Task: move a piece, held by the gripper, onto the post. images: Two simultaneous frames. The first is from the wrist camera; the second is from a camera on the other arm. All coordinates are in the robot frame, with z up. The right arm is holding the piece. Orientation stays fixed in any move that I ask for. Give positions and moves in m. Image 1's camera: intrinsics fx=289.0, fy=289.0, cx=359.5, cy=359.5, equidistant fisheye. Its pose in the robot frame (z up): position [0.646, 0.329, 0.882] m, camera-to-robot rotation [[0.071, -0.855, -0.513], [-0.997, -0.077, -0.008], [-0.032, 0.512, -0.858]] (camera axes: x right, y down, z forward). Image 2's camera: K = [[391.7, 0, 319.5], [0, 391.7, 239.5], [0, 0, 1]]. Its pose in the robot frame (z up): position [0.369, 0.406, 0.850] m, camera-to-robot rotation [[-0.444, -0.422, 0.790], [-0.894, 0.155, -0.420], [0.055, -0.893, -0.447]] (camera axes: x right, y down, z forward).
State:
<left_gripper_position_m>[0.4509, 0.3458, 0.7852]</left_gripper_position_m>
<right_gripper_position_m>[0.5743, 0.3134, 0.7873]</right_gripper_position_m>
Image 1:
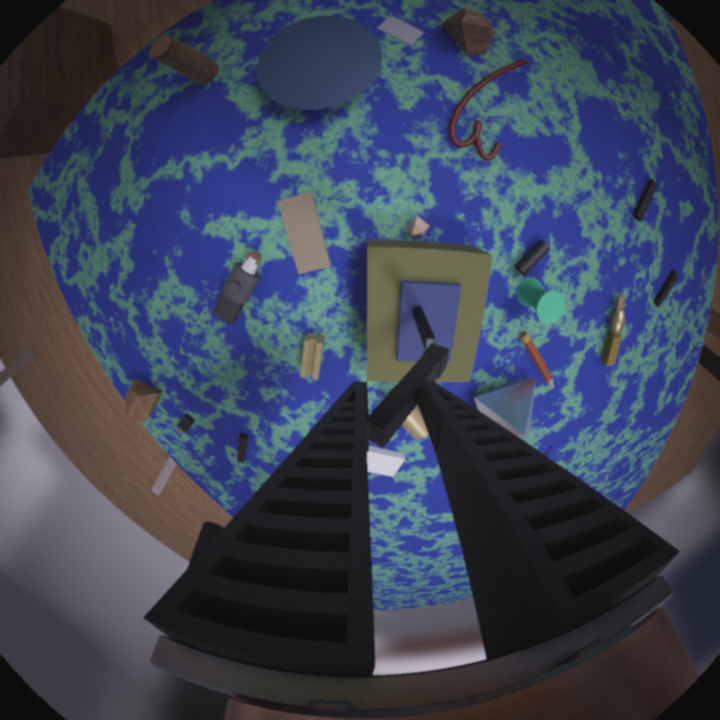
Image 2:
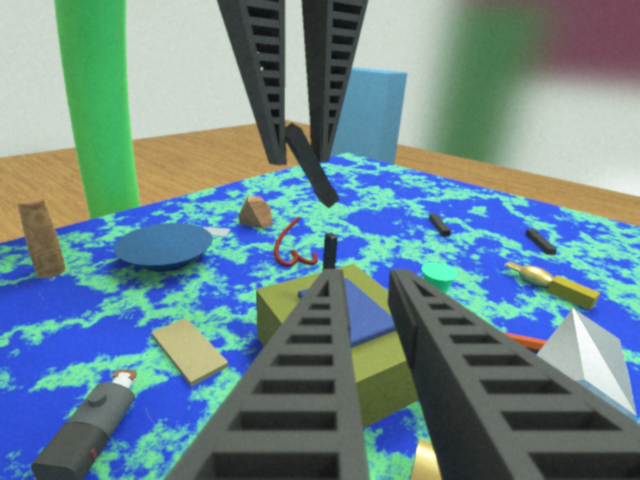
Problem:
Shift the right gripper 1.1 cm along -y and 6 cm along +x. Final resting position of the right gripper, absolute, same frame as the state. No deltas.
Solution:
[0.6343, 0.3024, 0.7873]
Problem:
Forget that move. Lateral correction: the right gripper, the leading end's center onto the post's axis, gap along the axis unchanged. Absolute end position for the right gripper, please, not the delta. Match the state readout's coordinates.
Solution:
[0.5693, 0.3131, 0.7873]
